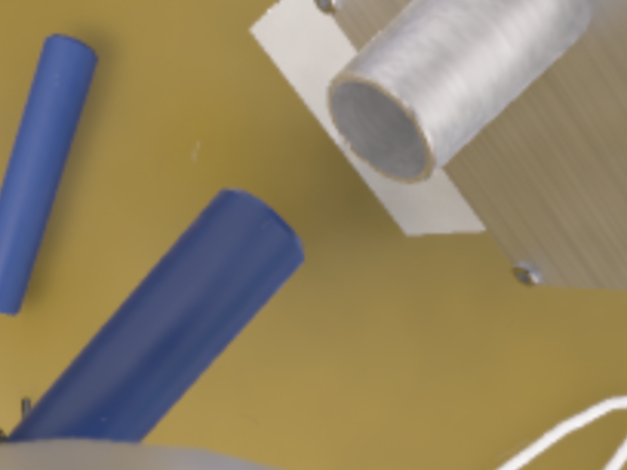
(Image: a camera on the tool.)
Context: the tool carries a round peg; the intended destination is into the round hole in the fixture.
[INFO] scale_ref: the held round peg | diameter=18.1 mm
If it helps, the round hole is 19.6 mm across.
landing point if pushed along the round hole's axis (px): [373, 118]
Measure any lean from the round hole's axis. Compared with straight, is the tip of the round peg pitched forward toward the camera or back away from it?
The tip is pitched forward toward the camera.
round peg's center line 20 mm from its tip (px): [183, 314]
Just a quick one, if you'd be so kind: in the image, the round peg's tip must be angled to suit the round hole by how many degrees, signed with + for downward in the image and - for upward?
+5°
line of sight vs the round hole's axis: 64°
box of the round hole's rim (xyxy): [331, 81, 425, 178]
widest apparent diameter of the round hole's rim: 120 px
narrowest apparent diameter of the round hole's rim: 61 px
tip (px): [266, 221]
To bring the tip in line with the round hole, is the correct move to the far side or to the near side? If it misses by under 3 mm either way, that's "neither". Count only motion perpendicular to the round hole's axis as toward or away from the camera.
neither
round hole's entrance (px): [376, 131]
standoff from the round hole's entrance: 23 mm
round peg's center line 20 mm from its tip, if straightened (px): [176, 306]
